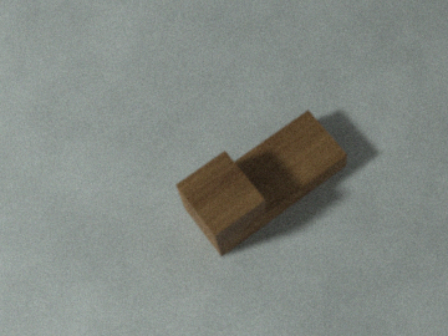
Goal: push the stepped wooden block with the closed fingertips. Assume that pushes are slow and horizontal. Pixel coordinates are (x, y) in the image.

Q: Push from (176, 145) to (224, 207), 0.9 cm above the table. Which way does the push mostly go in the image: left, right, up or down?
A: down

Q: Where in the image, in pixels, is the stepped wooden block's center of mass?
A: (252, 187)

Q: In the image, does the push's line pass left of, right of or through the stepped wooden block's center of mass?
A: Left of it

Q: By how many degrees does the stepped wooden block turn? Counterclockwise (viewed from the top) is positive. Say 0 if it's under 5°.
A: 23
